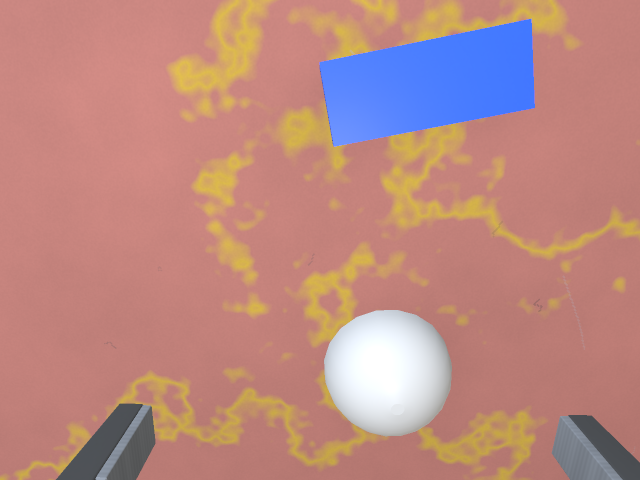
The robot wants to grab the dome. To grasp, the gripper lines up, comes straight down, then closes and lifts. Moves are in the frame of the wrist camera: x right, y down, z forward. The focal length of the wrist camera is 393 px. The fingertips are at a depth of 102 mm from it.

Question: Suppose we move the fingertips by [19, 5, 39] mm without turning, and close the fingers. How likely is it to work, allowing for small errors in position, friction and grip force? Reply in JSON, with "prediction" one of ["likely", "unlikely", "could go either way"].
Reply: {"prediction": "could go either way"}

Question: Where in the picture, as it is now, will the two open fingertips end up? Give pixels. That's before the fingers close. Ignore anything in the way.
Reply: [252, 386] and [541, 393]
